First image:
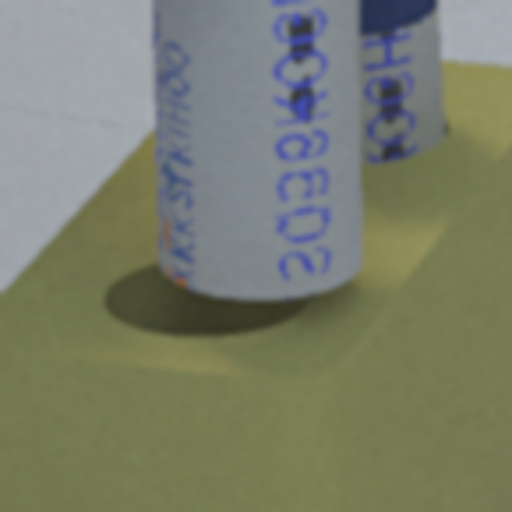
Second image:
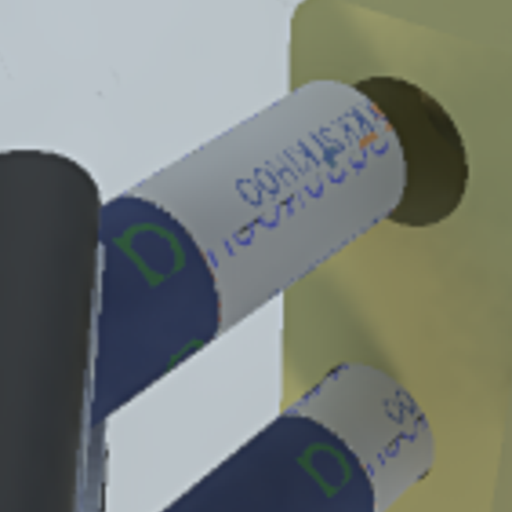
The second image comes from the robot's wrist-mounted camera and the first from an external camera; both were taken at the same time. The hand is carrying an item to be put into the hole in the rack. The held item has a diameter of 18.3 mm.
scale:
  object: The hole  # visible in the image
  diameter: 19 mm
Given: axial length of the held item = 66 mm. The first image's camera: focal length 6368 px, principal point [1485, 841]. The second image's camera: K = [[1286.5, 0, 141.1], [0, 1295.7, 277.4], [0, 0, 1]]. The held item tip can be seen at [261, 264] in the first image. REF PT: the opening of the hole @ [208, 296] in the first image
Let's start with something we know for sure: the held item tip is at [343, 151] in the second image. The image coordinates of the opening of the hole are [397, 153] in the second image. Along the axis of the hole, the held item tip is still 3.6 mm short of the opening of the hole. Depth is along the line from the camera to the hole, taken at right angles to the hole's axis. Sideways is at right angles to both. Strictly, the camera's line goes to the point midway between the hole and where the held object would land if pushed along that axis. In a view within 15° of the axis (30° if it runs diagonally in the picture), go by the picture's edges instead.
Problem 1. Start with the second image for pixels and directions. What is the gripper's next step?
Tilt the item's rear end 2° toward the viewer, pivoting on its tip. Shift the item 3.6 mm toward the bottom of the picture and 3.7 mm toward the viewer. Then push it straight in.

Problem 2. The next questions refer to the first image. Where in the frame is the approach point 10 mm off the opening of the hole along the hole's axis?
[202, 195]

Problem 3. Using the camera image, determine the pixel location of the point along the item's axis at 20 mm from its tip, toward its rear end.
[256, 59]

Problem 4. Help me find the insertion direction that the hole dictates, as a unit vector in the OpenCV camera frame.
[-0.04, 0.88, 0.47]

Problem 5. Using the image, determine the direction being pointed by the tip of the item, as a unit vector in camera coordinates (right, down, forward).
[-0.06, 0.89, 0.45]

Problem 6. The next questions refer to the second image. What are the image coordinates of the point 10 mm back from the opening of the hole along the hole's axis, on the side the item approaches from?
[346, 187]

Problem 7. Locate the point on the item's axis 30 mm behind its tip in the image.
[168, 266]

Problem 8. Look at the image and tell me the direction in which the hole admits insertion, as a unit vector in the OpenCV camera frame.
[0.69, -0.45, 0.57]

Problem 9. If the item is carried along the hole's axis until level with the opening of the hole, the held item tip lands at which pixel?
[361, 140]

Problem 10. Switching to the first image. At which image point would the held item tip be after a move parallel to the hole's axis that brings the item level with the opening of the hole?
[263, 300]
